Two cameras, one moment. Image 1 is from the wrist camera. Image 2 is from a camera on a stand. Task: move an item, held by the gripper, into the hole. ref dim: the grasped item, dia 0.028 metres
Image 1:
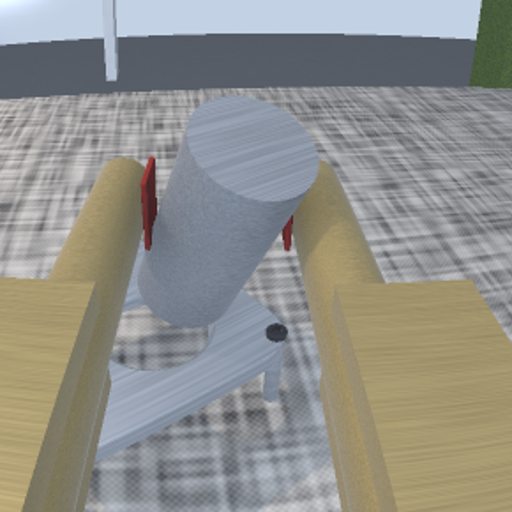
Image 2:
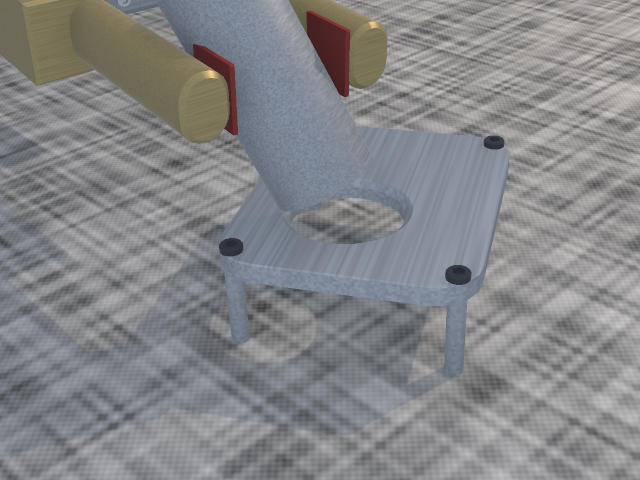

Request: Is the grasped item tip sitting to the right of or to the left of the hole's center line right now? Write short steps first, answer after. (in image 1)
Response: Tip at (186, 282), hole at (154, 325)
Gap along the axis ≈ 13.9 mm
Pushed straight in, it lands at (187, 318)
Its miss has a component of 34.1 px right
Scale that way ≈ 3.35 px/mm
Offset = 34.1 / 3.35 = 10.2 mm
Answer: Right
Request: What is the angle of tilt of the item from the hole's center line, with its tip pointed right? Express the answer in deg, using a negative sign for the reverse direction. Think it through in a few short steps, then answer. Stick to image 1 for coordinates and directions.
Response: Tip at (186, 282)
50 mm back along its center line: (239, 174)
If it were straight, that would be at (181, 118)
The difference has a component of 49.9 px right
At about 4.42 px/mm, that's 49.9 / 4.42 = 11.3 mm
Its back end leans asin(11.3 / 50) = 13° that way, so its tip points left
Answer: -13
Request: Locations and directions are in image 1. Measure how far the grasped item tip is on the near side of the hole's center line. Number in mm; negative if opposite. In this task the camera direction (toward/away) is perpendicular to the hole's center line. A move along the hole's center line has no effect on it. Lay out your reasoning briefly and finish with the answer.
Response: Image 1: tip at (186, 282), hole at (154, 325)
Image 2: tip at (325, 180), hole at (347, 209)
Let g be the gap along the axis, d the offset away from image 1's camera, and s the offset to the right in image 1
s ≈ 10.2 mm
In image 1 it looks 11.3 mm out along the axis: 0.73 g + 0.69 d - 0.03 s = 11.3
In image 2 it looks 7.6 mm out along the axis: 0.87 g - 0.35 d - 0.36 s = 7.6
Solving: g = 13.8 mm, d = 2.2 mm
Answer: -2.2
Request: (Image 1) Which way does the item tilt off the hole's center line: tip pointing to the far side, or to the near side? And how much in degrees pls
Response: Far side, 24°
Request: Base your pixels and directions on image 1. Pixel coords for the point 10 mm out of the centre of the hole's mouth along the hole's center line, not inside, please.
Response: (151, 300)
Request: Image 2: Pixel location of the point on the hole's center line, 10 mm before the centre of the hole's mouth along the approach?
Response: (346, 177)
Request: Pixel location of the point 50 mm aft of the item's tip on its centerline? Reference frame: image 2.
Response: (227, 9)
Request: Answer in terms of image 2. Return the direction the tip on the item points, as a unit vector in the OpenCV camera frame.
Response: [0.47, 0.81, 0.36]
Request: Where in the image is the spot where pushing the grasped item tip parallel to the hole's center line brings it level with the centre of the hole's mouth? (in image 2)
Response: (326, 226)
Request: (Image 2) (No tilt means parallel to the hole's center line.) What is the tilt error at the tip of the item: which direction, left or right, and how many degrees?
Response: Right, 26°
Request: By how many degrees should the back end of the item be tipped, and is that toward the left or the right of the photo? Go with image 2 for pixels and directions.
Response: 26°, toward the right.
